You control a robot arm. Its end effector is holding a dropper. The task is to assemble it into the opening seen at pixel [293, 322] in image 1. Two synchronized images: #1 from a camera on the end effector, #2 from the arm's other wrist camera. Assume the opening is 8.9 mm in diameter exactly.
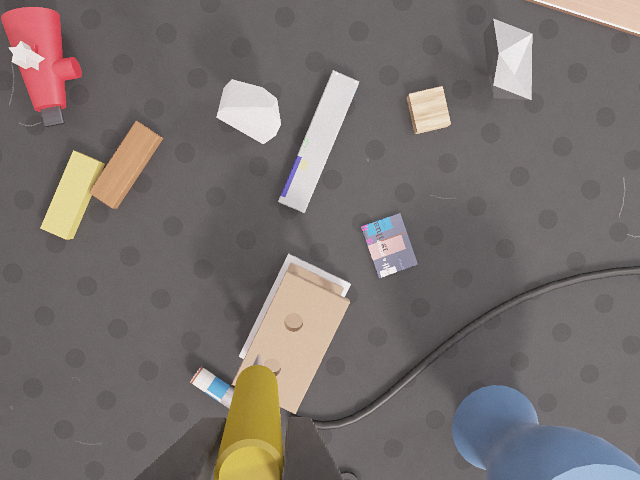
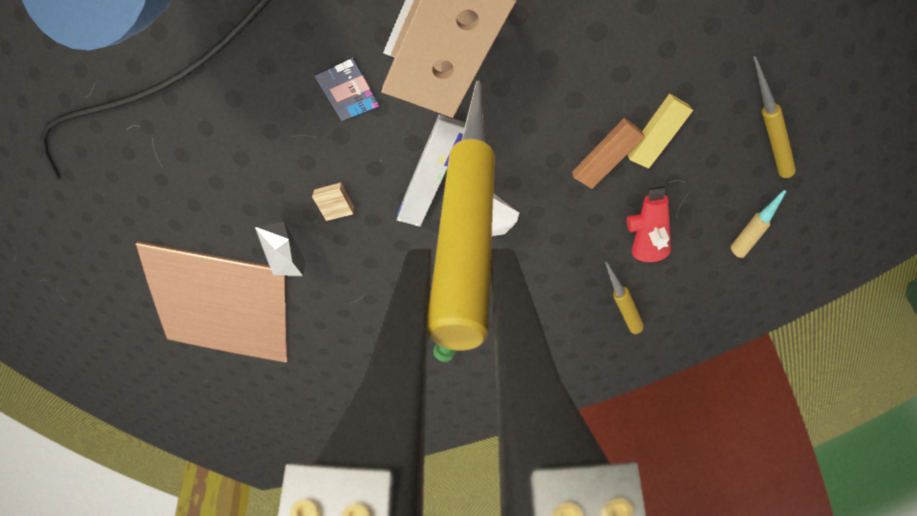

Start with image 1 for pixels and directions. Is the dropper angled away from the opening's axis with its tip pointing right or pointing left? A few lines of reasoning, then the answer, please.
Tip at [259, 356]
50 mm back along its center line: [256, 393]
If it were straight, that would be at [239, 406]
The difference has a component of 16.5 px right
At about 3.38 px/mm, that's 16.5 / 3.38 = 4.9 mm
Its rear end leans asin(4.9 / 50) = 6° that way, so its tip points left
Final answer: Left

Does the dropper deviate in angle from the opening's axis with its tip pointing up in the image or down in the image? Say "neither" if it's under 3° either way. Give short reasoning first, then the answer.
Tip at [259, 356]
50 mm back along its center line: [256, 393]
If it were straight, that would be at [239, 406]
The difference has a component of 13.0 px up in the image
At about 3.32 px/mm, that's 13.0 / 3.32 = 3.9 mm
Its rear end leans asin(3.9 / 50) = 4° that way, so its tip points down in the image
Final answer: Down

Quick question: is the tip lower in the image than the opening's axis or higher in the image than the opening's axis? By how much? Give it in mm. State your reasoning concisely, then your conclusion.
Tip at [259, 356], opening at [293, 322]
Gap along the axis ≈ 28.4 mm
Pushed straight in, it lands at [266, 338]
Its miss has a component of 15.5 px down in the image
Scale that way ≈ 2.11 px/mm
Offset = 15.5 / 2.11 = 7.3 mm
Final answer: 7.3 mm lower

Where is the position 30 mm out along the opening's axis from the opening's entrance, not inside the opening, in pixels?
[290, 339]

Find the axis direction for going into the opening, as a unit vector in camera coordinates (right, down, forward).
[-0.02, -0.04, 1.00]

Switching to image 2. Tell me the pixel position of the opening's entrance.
[442, 69]

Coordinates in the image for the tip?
[478, 82]

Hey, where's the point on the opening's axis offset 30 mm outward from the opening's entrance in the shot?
[442, 103]

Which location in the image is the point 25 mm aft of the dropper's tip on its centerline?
[474, 122]

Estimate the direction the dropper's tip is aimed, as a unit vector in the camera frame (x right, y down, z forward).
[0.07, -0.78, 0.62]

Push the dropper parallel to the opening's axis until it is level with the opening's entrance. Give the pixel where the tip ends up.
[474, 52]
